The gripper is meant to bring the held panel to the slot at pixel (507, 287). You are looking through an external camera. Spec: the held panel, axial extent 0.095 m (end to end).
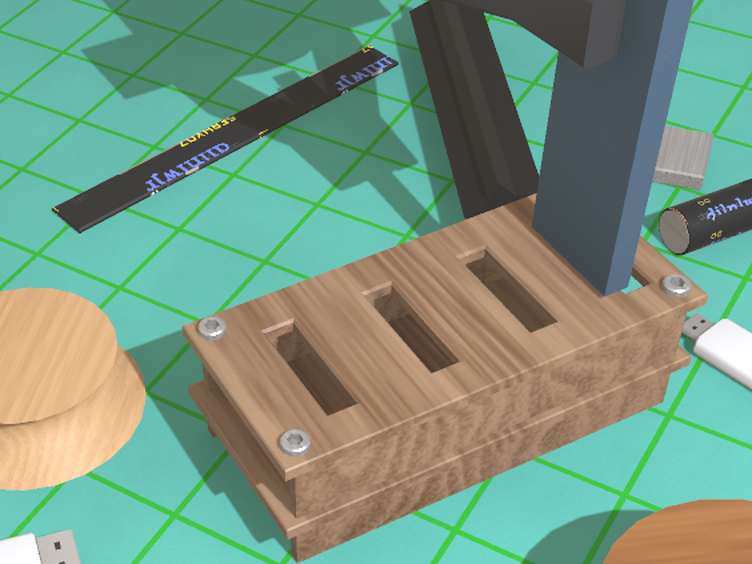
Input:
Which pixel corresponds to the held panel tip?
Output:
[578, 256]

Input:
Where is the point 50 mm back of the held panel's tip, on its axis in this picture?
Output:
[611, 84]

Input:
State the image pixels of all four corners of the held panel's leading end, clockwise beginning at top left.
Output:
[531, 227], [554, 218], [627, 287], [604, 297]

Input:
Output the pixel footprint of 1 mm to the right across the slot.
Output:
4.2

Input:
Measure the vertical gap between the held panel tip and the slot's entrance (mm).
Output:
1.7 mm

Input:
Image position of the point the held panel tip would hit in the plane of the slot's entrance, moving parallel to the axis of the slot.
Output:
[577, 262]

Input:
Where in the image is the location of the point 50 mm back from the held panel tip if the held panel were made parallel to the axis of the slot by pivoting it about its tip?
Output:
[609, 83]

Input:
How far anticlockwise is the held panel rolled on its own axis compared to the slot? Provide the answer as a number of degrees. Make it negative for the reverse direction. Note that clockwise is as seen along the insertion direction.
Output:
0

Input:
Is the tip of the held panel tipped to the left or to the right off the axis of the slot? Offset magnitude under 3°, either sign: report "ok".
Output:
ok

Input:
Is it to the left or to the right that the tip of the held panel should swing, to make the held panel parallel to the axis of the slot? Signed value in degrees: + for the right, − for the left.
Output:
0

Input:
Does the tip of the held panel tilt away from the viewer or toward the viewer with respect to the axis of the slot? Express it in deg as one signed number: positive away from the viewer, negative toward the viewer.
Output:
0

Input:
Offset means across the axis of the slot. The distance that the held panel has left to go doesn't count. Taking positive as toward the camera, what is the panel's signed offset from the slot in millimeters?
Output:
-12.8 mm

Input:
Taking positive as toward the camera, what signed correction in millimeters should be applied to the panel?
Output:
+12.8 mm

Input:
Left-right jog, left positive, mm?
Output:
15.8 mm

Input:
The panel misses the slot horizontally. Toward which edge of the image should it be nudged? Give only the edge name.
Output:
left
